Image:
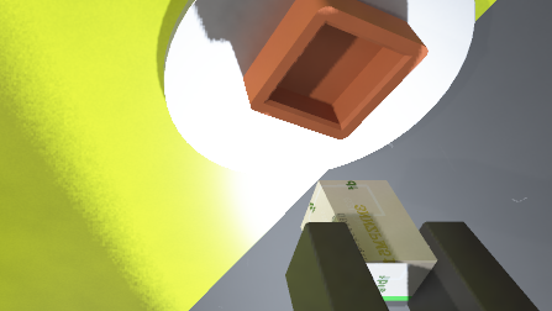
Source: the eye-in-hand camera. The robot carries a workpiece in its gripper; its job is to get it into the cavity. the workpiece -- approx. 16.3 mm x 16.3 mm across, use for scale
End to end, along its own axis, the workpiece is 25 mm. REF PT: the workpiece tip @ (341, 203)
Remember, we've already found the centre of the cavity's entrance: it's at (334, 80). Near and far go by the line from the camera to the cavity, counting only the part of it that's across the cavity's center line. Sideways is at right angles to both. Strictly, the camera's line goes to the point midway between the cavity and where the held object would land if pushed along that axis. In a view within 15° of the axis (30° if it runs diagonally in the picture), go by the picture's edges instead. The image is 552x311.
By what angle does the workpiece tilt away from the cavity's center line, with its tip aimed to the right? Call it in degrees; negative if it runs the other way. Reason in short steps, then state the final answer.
Tip at (341, 203)
20 mm back along its center line: (373, 266)
If it were straight, that would be at (367, 270)
The difference has a component of 6.7 px to the right
At about 4.93 px/mm, that's 6.7 / 4.93 = 1.4 mm
Its rear end leans asin(1.4 / 20) = 4° that way, so its tip points to the left
So: -4
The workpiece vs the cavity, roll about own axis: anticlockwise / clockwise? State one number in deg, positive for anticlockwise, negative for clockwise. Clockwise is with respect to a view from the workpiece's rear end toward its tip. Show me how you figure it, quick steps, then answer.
Across its tip, its midline runs from (308, 203) to (373, 203)
Matched to the cavity, that would run from (314, 195) to (367, 211)
So it's rolled about 21° anticlockwise
So: 21
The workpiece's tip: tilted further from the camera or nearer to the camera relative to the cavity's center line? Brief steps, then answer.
If it were straight, the workpiece would be seen about 52° from end-on
It's seen about 50° from end-on
Its rear end leans 52 - 50 = 2° nearer to the camera, so its tip points further from the camera
So: further
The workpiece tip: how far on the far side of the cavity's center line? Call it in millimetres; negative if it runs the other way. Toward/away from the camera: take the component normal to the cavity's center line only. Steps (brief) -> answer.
Tip at (341, 203), cavity at (334, 80)
Gap along the axis ≈ 7.5 mm
Pushed straight in, it lands at (332, 181)
Its miss has a component of 92.4 px further from the camera
Scale that way ≈ 2.95 px/mm
Offset = 92.4 / 2.95 = 31.3 mm
So: 31.3
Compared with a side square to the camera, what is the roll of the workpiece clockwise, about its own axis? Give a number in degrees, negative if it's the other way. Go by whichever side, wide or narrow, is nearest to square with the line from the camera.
34
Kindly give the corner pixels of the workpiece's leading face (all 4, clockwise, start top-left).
(317, 179), (385, 178), (362, 225), (300, 225)
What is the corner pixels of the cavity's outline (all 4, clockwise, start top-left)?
(326, 25), (406, 58), (341, 127), (268, 101)
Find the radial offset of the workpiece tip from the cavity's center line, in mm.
32.7
